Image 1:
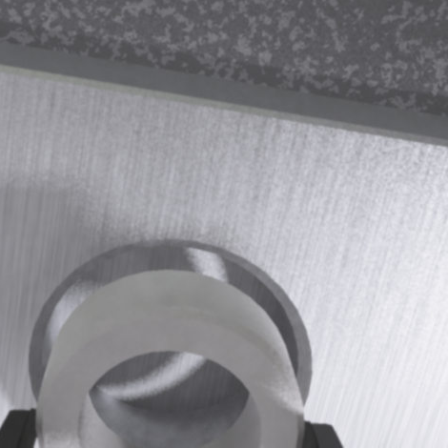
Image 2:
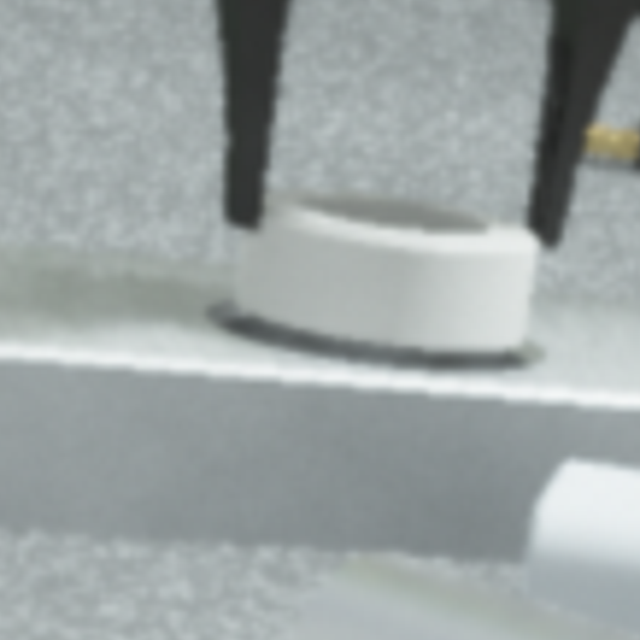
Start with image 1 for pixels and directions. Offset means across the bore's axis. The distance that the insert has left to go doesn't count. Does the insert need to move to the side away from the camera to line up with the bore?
No
